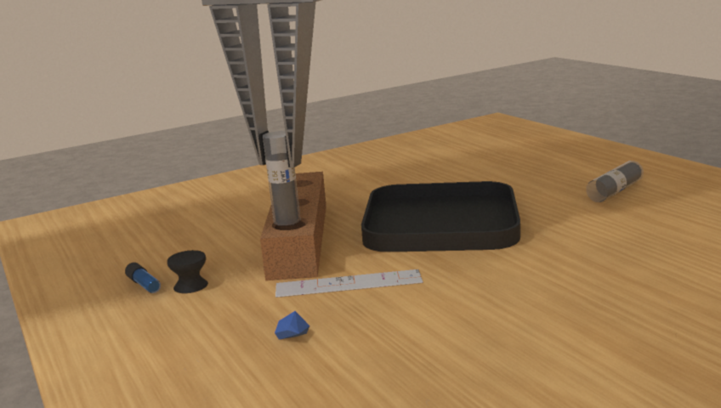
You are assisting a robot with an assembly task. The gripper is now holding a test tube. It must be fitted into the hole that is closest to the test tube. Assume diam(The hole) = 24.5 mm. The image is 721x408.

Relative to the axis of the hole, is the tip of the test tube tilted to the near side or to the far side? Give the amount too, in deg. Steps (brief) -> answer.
If it were straight, the test tube would be seen about 69° from end-on
It's seen about 70° from end-on
Its upper end leans 70 - 69 = 1° to the far side, so its tip points to the near side
Answer: near side, 1°
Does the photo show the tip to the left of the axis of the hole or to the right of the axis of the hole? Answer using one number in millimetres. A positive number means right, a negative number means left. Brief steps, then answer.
Tip at (287, 221), hole at (289, 223)
Gap along the axis ≈ 1.6 mm
Pushed straight in, it lands at (287, 223)
Its miss has a component of 2.3 px left
Scale that way ≈ 1.27 px/mm
Offset = 2.3 / 1.27 = 1.8 mm
Answer: -1.8
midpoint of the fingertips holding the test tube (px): (280, 164)
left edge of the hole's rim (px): (274, 225)
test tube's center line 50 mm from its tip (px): (279, 160)
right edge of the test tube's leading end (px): (299, 220)
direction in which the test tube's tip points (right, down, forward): [0.08, 0.94, 0.34]
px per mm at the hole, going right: 1.3
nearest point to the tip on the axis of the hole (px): (289, 221)
